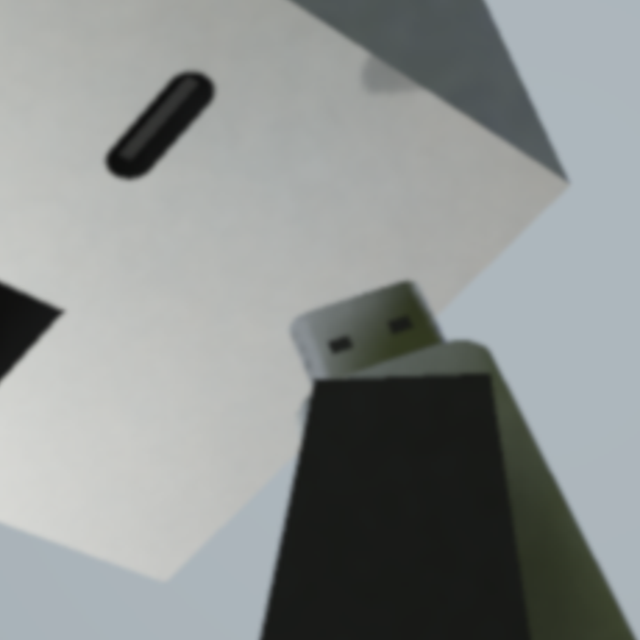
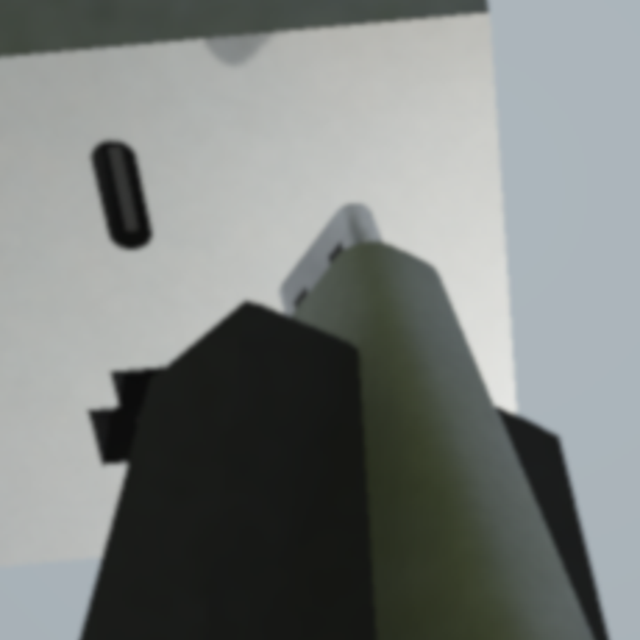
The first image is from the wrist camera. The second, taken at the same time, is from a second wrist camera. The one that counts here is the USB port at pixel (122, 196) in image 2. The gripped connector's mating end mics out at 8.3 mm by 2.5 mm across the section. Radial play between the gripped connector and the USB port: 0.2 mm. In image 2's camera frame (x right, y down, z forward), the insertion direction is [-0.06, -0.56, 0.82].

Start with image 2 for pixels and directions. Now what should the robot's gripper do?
Tilt the gripped connector's back end 11° to the left and 2° away from the viewer, pivoting on its tip. Twist it 41° anticlockwise, as seen from its back end. Move the gripped connector 12.9 mm to the left and 2.9 mm away from the viewer. Then guide it straight in.

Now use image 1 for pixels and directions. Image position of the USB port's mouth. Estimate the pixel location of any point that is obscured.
[159, 126]

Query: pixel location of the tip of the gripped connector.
[353, 307]

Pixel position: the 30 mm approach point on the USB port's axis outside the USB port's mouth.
[226, 505]

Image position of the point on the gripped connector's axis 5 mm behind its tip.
[381, 369]

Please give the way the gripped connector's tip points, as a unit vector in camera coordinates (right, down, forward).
[-0.38, -0.70, 0.60]

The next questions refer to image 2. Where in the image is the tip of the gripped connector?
[324, 252]

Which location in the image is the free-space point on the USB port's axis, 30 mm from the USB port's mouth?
[60, 536]

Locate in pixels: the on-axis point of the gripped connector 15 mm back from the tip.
[377, 411]

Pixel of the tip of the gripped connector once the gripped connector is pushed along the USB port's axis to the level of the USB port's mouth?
[325, 178]

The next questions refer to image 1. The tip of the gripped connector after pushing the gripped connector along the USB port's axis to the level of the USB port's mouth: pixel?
[330, 223]

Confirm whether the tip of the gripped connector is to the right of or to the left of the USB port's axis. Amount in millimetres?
right, 8.6 mm

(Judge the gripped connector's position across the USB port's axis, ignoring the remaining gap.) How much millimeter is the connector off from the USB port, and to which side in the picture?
8.6 mm to the right
